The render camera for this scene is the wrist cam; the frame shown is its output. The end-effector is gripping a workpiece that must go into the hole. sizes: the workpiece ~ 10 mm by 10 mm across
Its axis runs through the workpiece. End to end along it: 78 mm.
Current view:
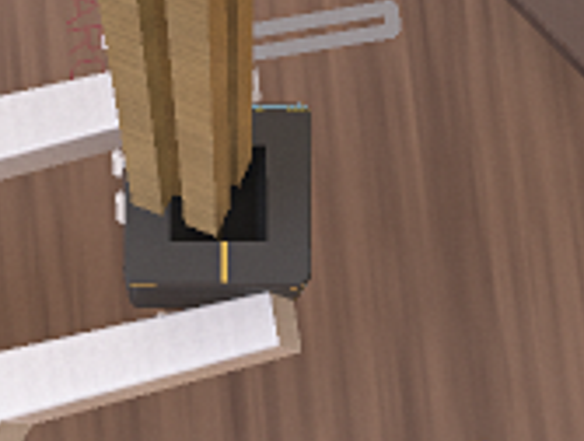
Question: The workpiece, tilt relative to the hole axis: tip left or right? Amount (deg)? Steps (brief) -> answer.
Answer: Tip at (191, 180)
30 mm back along its center line: (183, 54)
If it were straight, that would be at (196, 118)
The difference has a component of 13.5 px left
At about 10.88 px/mm, that's 13.5 / 10.88 = 1.2 mm
Its back end leans asin(1.2 / 30) = 2° that way, so its tip points right
Final answer: 2° right
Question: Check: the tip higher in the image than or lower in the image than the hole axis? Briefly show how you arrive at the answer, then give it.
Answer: Tip at (191, 180), hole at (217, 192)
Gap along the axis ≈ 4.1 mm
Pushed straight in, it lands at (191, 187)
Its miss has a component of 5.3 px up in the image
Scale that way ≈ 8.76 px/mm
Offset = 5.3 / 8.76 = 0.6 mm
Final answer: higher
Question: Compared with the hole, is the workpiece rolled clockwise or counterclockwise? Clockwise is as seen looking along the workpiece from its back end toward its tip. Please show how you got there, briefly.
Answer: Across its tip, its midline runs from (150, 164) to (234, 196)
Matched to the hole, that would run from (146, 180) to (237, 180)
So it's rolled about 23° clockwise
Final answer: clockwise
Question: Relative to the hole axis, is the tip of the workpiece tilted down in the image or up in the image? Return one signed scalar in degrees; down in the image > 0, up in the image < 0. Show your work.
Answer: Tip at (191, 180)
30 mm back along its center line: (183, 54)
If it were straight, that would be at (196, 118)
The difference has a component of 65.6 px up in the image
At about 10.6 px/mm, that's 65.6 / 10.6 = 6.2 mm
Its back end leans asin(6.2 / 30) = 12° that way, so its tip points down in the image
Final answer: 12
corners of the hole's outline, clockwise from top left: (169, 144), (266, 145), (266, 241), (168, 240)
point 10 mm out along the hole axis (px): (220, 175)
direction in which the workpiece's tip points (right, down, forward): [0.04, 0.36, 0.93]
